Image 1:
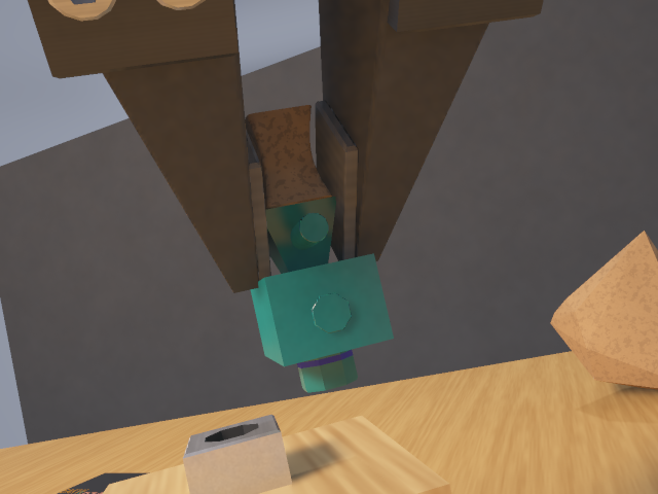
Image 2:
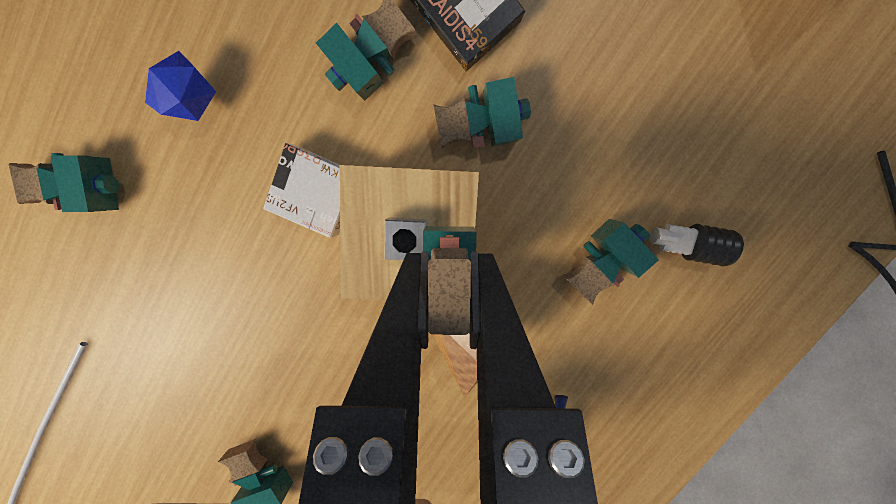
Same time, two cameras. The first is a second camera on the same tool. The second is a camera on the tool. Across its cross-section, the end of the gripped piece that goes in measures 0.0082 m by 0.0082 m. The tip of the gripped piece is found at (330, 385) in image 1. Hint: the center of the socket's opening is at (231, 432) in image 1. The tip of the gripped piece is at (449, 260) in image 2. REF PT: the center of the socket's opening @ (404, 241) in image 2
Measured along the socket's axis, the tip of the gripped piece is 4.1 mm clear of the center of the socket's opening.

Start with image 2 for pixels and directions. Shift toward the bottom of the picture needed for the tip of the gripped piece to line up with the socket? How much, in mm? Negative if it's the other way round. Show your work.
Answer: Tip at (449, 260), socket at (404, 241)
Gap along the axis ≈ 4.1 mm
Pushed straight in, it lands at (449, 257)
Its miss has a component of 16.7 px toward the bottom of the picture
Scale that way ≈ 2.77 px/mm
Offset = 16.7 / 2.77 = 6.0 mm
Final answer: -6.0
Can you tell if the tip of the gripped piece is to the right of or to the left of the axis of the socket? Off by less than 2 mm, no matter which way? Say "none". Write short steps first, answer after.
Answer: Tip at (449, 260), socket at (404, 241)
Gap along the axis ≈ 4.1 mm
Pushed straight in, it lands at (449, 257)
Its miss has a component of 44.8 px to the right
Scale that way ≈ 2.81 px/mm
Offset = 44.8 / 2.81 = 15.9 mm
Final answer: right
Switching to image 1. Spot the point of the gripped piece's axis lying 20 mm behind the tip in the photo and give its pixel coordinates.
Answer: (302, 258)
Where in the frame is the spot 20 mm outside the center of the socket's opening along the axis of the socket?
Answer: (205, 308)
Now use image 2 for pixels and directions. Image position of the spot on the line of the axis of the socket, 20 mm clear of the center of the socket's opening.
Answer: (396, 251)
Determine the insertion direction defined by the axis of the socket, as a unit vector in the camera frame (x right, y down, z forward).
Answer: [0.01, -0.20, 0.98]
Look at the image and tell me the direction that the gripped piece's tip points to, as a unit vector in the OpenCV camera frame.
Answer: [0.01, -0.20, 0.98]
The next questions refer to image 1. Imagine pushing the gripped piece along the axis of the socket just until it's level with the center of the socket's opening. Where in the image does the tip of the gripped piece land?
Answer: (336, 411)
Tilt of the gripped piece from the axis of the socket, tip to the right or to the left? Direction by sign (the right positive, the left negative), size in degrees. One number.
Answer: 0
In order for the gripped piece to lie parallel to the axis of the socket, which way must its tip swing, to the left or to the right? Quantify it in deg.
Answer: 0 deg
